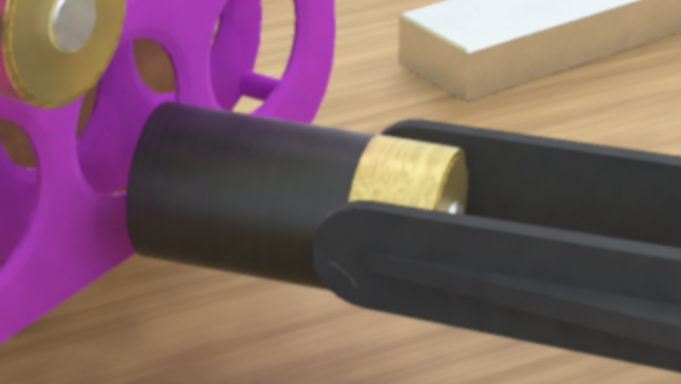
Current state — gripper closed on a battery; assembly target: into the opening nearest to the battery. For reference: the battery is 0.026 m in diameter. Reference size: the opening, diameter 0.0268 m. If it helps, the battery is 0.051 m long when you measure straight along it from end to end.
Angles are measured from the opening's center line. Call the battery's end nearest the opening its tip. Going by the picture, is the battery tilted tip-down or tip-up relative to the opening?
tip-down

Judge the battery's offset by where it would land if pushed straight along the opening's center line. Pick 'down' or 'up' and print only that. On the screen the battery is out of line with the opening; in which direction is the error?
down

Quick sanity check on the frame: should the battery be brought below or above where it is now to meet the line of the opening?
Above

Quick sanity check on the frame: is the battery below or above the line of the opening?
Below

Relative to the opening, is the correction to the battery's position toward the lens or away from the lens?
Toward the lens

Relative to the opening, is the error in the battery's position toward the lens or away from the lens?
Away from the lens

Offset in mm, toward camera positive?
-5 mm

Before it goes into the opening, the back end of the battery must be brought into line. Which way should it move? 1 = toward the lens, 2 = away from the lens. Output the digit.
1

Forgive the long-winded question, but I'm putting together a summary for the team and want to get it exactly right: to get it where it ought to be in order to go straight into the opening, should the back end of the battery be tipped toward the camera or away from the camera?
Toward

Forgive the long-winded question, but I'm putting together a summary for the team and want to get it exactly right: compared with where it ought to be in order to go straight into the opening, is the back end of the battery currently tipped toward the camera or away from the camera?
Away
